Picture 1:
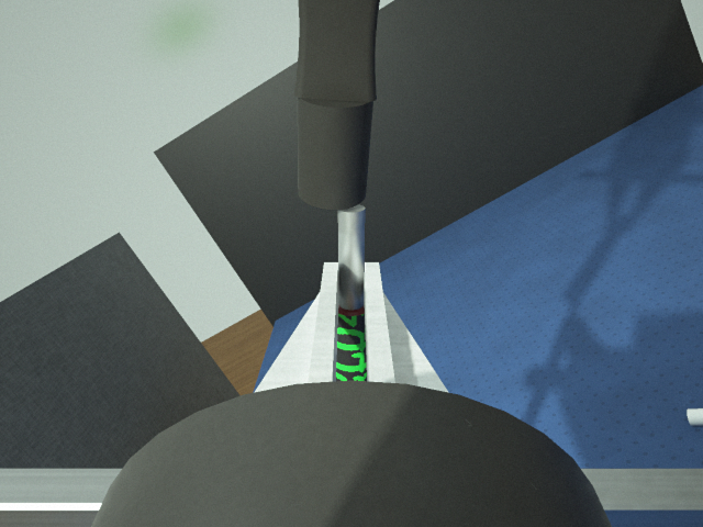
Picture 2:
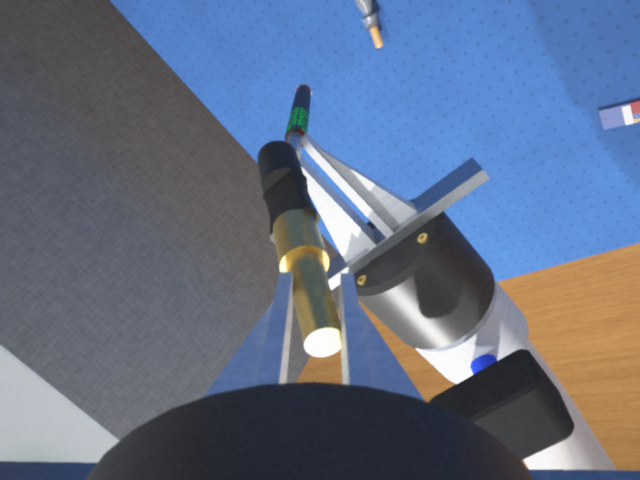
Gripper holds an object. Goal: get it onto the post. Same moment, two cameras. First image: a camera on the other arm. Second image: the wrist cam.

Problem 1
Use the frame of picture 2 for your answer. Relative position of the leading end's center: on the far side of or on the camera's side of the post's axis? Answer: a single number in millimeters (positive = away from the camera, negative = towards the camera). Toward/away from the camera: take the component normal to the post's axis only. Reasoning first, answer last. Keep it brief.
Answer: Picture 2: leading end at [277, 158], post at [292, 156]
Picture 1: leading end at [332, 193], post at [351, 208]
Let g be the gap along the axis, d the offset away from picture 2's camera, and s the offset to the right in picture 2
s ≈ -5.5 mm
In picture 2 it looks 1.9 mm out along the axis: 0.32 g + 0.95 d + 0.04 s = 1.9
In picture 1 it looks 3.4 mm out along the axis: 0.95 g - 0.18 d - 0.25 s = 3.4
Solving: g = 2.4 mm, d = 1.4 mm
So: +1.4

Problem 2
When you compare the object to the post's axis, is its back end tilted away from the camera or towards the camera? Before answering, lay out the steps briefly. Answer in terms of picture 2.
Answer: Leading end at [277, 158]
50 mm back along its center line: [296, 231]
If it were straight, that would be at [263, 212]
The difference has a component of 13.1 px away from the camera
At about 3.0 px/mm, that's 13.1 / 3.0 = 4.4 mm
Its back end leans asin(4.4 / 50) = 5° that way, so its leading end points towards the camera
So: away

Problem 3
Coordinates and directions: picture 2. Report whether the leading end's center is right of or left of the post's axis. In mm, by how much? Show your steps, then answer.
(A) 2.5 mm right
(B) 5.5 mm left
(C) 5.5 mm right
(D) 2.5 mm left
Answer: Leading end at [277, 158], post at [292, 156]
Gap along the axis ≈ 2.4 mm
Pushed straight on, it lands at [277, 156]
Its miss has a component of 14.2 px left
Scale that way ≈ 2.57 px/mm
Offset = 14.2 / 2.57 = 5.5 mm
So: B

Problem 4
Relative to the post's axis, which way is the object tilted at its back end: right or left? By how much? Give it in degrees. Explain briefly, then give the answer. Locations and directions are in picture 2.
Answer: Leading end at [277, 158]
50 mm back along its center line: [296, 231]
If it were straight, that would be at [263, 212]
The difference has a component of 35.9 px right
At about 3.36 px/mm, that's 35.9 / 3.36 = 10.7 mm
Its back end leans asin(10.7 / 50) = 12° that way, so its leading end points left
So: right, 12 deg
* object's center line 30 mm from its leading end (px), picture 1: [336, 57]
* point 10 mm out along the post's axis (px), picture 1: [351, 164]
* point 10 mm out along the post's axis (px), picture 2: [291, 164]
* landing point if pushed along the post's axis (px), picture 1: [332, 203]
